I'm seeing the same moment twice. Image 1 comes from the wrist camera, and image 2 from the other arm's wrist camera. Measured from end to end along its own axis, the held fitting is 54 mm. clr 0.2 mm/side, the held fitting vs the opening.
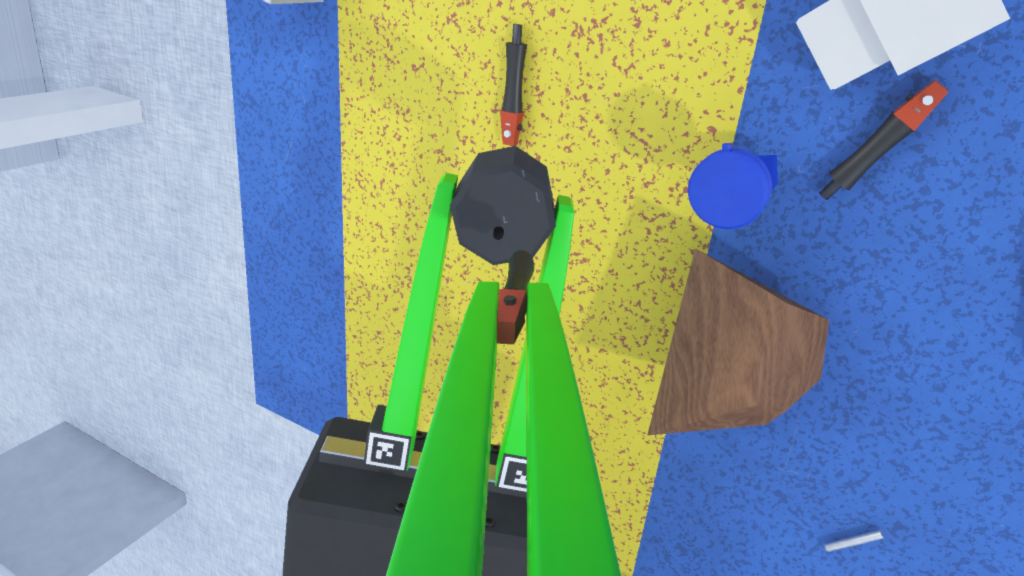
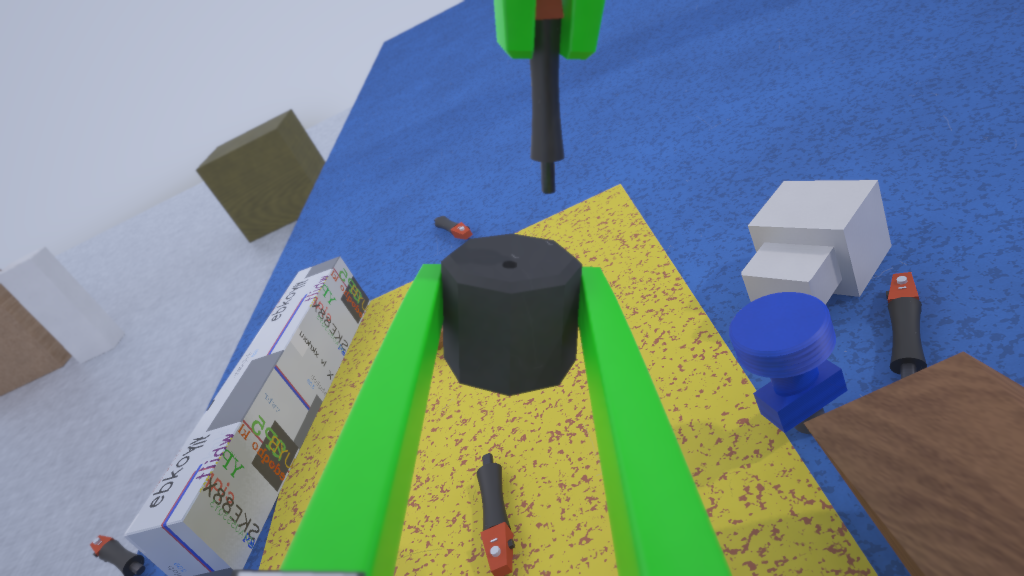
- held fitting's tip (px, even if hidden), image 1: (523, 257)
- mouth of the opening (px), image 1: (498, 233)
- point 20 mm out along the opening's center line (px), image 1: (495, 254)
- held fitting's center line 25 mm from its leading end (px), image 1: (516, 287)
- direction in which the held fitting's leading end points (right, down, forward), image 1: [0.09, -0.36, 0.93]
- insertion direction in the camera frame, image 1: [0.03, -0.39, 0.92]
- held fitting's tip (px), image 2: (548, 191)
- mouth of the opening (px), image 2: (509, 264)
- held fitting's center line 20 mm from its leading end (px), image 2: (545, 104)
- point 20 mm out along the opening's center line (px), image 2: (511, 185)
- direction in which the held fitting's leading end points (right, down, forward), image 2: [0.05, 0.91, 0.41]
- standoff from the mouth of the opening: 18.6 mm
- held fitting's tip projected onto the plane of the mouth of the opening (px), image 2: (545, 264)
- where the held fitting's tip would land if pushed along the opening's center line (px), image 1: (524, 237)
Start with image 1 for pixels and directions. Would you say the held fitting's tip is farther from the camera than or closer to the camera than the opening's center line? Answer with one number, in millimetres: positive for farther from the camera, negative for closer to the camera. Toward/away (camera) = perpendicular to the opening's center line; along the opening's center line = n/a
0.6
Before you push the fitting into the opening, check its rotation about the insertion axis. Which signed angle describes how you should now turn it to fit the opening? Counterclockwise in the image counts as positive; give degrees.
-9°
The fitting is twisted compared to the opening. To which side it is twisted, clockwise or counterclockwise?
Counterclockwise
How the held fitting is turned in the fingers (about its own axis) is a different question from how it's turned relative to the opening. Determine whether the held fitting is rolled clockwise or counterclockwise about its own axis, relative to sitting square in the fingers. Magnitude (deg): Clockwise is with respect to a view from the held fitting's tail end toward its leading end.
0°
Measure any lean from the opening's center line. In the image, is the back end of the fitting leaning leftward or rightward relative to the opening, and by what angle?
Leftward, 4°
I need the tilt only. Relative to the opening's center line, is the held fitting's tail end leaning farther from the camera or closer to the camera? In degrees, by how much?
1° closer
